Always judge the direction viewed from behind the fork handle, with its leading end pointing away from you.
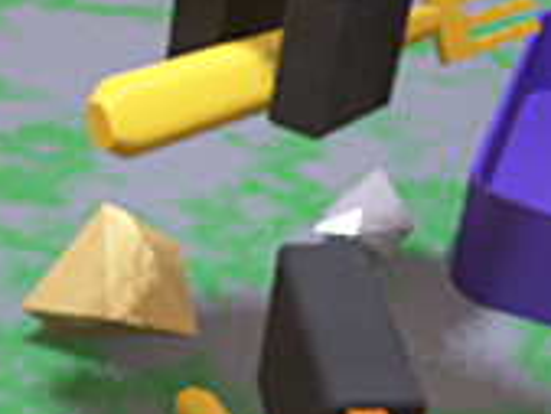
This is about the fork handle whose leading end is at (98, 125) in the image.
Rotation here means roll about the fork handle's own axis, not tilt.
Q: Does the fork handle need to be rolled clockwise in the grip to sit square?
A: no
